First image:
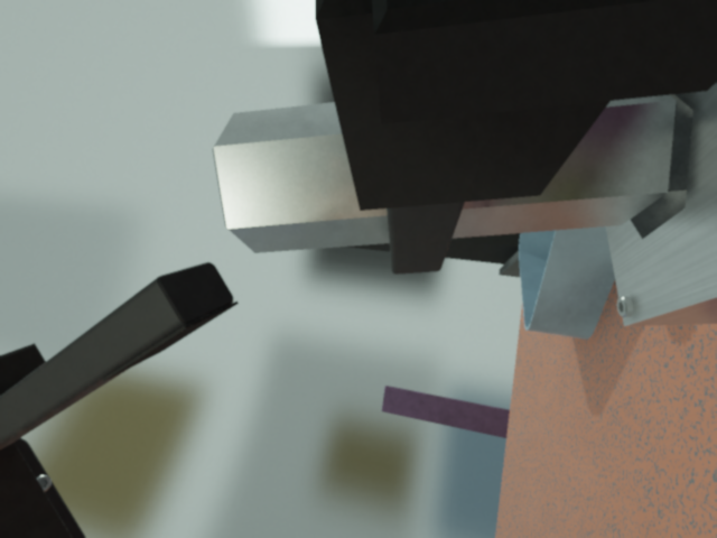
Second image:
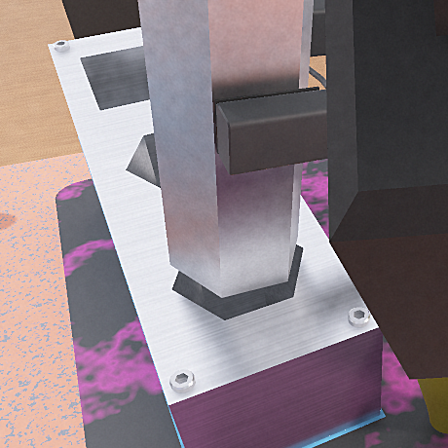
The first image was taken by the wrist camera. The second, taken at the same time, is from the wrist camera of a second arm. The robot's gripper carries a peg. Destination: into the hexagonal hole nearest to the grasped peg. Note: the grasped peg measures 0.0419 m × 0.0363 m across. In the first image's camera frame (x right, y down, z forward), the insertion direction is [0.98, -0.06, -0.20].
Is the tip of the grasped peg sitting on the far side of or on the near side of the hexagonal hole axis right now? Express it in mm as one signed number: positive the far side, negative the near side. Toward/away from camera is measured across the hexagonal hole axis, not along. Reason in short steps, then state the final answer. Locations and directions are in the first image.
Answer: The first image: tip at (630, 150), hexagonal hole at (647, 161)
The second image: tip at (236, 252), hexagonal hole at (239, 268)
Let g be the gap along the axis, d the offset away from the first image's camera, and s the offset downward in the first image
s ≈ -3.4 mm
In the first image it looks 4.0 mm out along the axis: 0.91 g + 0.42 d + 0.01 s = 4.0
In the second image it looks -0.1 mm across the axis (right is positive): -0.95 d - 0.3 s = -0.1
Solving: g = 3.9 mm, d = 1.2 mm
So: 1.2
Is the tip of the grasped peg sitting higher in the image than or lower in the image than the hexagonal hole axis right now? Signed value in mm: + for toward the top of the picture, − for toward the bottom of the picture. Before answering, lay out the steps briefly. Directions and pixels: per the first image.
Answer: Tip at (630, 150), hexagonal hole at (647, 161)
Gap along the axis ≈ 3.8 mm
Pushed straight in, it lands at (645, 149)
Its miss has a component of 12.6 px toward the top of the picture
Scale that way ≈ 3.72 px/mm
Offset = 12.6 / 3.72 = 3.4 mm
So: 3.4
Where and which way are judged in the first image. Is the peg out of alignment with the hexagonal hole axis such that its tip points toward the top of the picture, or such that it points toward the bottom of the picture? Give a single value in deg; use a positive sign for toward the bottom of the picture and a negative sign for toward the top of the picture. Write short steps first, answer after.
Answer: Tip at (630, 150)
50 mm back along its center line: (449, 167)
If it were straight, that would be at (447, 170)
The difference has a component of 2.8 px toward the top of the picture
At about 3.44 px/mm, that's 2.8 / 3.44 = 0.8 mm
Its rear end leans asin(0.8 / 50) = 1° that way, so its tip points toward the bottom of the picture
So: 1
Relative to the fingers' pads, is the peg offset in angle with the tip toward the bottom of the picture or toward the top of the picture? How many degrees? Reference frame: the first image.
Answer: 0°
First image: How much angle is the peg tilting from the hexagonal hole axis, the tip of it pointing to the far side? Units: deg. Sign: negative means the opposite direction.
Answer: 7
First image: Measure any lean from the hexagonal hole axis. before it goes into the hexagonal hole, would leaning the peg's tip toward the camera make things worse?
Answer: no
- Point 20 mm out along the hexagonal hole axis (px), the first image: (568, 169)
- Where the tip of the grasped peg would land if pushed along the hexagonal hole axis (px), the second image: (238, 260)
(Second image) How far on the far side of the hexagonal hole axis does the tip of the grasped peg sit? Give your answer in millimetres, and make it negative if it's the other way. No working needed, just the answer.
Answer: 3.6
